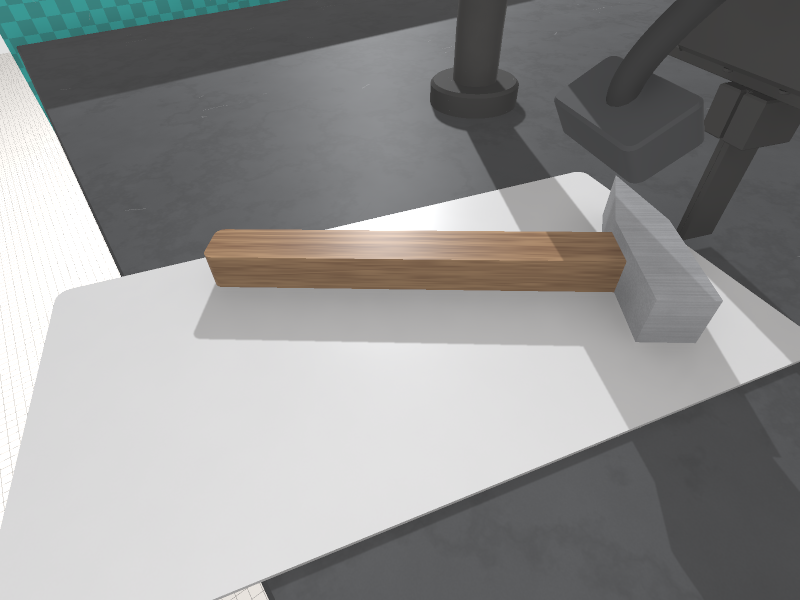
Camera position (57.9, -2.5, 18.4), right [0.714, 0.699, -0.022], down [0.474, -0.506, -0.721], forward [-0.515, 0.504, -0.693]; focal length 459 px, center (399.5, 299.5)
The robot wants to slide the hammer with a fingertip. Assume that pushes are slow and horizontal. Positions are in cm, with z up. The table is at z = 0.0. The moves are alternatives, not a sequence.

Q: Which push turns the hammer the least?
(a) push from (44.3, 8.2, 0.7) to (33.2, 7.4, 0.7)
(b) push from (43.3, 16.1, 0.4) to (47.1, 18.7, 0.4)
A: (b)

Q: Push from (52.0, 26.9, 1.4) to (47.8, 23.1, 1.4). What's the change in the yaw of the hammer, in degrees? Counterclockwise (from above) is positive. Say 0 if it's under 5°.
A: 37

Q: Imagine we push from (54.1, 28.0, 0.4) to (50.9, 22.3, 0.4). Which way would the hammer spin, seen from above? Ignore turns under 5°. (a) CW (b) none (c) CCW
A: c

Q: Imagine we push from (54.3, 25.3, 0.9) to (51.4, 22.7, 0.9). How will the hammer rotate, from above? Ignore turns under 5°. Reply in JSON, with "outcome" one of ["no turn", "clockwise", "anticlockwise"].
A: {"outcome": "anticlockwise"}

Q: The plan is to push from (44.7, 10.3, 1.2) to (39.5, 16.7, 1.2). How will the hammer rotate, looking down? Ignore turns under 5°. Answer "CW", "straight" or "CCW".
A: CW

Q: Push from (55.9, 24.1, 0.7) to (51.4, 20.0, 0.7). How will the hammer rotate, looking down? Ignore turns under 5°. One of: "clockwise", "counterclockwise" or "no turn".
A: no turn
